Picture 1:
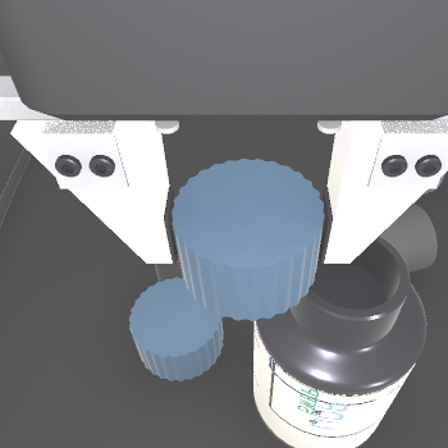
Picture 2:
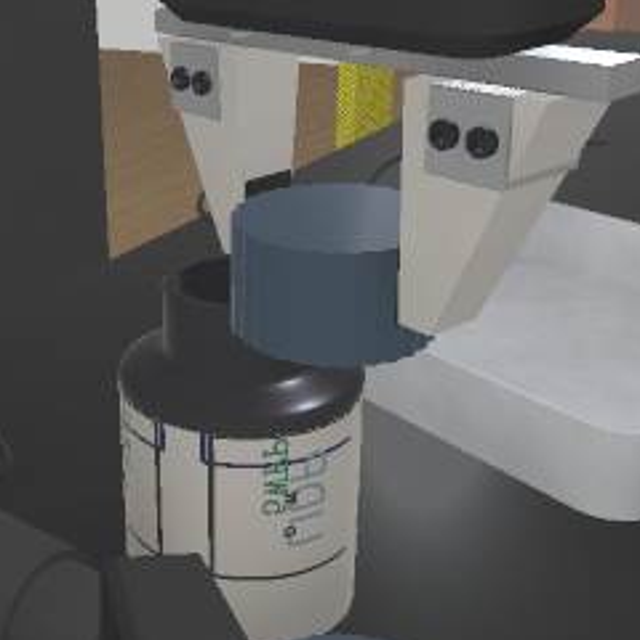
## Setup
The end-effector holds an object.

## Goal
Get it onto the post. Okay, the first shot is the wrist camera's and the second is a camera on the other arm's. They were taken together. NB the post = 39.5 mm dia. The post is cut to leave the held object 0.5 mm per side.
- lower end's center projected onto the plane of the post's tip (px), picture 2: (330, 324)
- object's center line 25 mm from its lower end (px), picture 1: (247, 211)
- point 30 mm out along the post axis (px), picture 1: (368, 205)
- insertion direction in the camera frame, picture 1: [0.00, 0.66, 0.75]
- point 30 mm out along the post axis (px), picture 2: (239, 168)
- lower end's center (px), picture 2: (330, 322)
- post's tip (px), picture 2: (238, 279)
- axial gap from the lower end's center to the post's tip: 1 mm
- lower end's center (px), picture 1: (249, 262)
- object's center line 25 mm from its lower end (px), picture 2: (335, 221)
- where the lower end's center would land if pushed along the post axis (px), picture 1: (249, 263)
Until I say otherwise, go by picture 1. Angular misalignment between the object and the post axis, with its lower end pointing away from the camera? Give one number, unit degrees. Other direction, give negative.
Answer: 0
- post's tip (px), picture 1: (350, 268)
